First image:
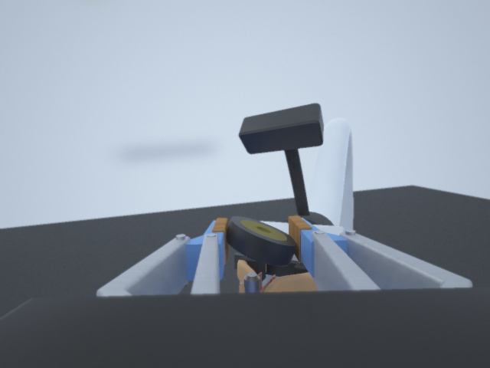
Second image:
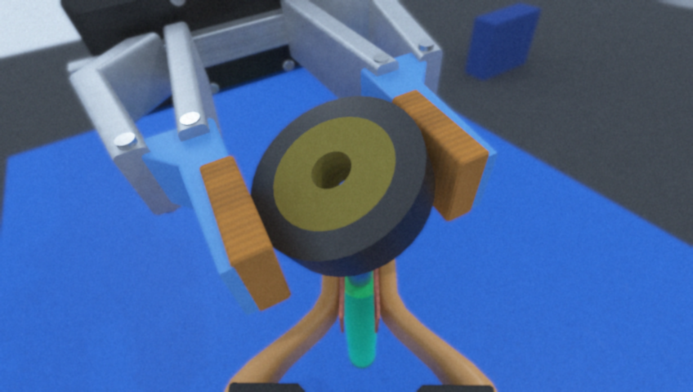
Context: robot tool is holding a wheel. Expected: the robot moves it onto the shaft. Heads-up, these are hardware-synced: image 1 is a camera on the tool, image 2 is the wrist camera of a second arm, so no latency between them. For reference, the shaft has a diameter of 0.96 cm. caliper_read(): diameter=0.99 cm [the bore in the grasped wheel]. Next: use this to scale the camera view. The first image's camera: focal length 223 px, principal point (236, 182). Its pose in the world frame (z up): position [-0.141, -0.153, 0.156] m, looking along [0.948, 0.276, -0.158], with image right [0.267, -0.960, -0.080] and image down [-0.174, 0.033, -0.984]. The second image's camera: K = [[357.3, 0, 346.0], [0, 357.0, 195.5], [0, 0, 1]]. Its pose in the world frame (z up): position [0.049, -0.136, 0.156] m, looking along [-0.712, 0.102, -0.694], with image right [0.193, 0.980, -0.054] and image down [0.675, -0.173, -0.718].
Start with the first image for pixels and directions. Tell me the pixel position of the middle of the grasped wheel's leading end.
(257, 248)
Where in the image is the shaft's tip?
(252, 274)
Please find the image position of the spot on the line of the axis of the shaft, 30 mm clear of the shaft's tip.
(250, 225)
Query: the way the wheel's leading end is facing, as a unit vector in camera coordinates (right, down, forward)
[-0.33, 0.94, 0.05]
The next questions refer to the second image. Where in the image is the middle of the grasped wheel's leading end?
(350, 194)
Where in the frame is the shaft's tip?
(357, 212)
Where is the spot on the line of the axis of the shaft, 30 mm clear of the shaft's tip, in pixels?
(355, 135)
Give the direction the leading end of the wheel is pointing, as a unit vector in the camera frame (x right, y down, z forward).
[0.37, 0.46, 0.81]
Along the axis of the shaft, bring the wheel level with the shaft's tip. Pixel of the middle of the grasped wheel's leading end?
(352, 227)
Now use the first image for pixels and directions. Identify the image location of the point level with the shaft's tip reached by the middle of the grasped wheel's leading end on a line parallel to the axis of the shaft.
(257, 271)
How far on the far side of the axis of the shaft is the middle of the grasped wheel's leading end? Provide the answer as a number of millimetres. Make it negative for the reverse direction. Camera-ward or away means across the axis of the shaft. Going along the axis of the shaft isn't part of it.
3.9
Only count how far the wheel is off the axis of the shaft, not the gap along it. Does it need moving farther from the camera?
No.
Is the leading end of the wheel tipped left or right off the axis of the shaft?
left
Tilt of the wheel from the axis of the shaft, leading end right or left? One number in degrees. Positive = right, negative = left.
-21
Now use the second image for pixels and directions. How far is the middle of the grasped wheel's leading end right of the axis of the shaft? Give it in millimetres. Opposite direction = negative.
-1.8
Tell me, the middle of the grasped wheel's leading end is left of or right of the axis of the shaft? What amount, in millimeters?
left, 1.8 mm
